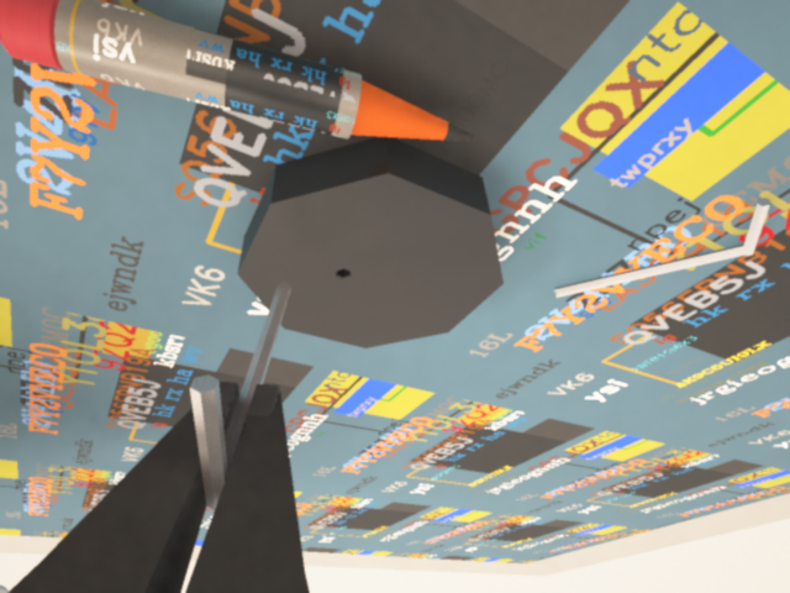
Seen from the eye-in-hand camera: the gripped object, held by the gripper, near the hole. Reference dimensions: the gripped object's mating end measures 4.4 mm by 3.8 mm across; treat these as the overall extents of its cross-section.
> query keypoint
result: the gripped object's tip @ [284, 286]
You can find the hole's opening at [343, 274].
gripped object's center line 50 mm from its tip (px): [248, 397]
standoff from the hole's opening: 15.4 mm
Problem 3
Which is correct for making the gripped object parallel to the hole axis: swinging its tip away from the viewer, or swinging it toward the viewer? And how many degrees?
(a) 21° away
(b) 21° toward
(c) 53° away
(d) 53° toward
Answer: b
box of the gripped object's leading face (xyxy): [278, 281, 290, 292]
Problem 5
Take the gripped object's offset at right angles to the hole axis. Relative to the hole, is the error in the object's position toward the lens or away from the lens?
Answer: Toward the lens
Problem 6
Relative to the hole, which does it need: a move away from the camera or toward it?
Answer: away
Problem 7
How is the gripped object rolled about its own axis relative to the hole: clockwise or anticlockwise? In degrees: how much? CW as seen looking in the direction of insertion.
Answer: Can't tell exactly from this view: somewhere between 25° clockwise and 12° anticlockwise. A closer look or another angle would help.
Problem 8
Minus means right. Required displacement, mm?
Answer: -18.9 mm
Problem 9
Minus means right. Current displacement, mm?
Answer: 18.9 mm
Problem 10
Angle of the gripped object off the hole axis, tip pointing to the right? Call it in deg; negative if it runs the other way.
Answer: 5
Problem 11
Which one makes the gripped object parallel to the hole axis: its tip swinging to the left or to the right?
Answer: left
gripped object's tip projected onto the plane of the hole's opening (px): [288, 249]
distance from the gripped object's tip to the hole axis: 21.8 mm
